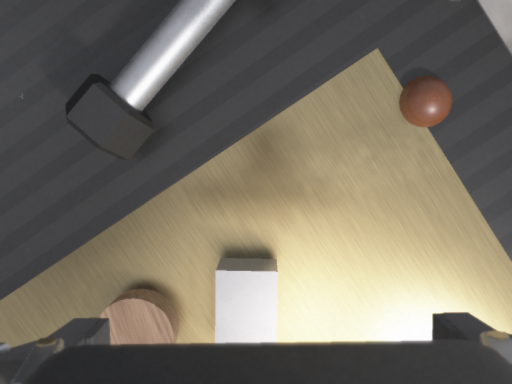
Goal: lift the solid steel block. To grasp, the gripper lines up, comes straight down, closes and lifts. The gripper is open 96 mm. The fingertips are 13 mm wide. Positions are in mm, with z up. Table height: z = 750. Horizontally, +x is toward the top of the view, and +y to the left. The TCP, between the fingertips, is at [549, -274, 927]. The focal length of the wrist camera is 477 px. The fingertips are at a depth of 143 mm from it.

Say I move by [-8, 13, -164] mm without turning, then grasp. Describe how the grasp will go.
The fingers miss it, and close on air.

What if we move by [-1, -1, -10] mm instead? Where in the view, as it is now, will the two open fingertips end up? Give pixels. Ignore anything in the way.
[122, 330] and [421, 325]

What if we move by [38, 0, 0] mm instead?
[106, 213] and [436, 206]
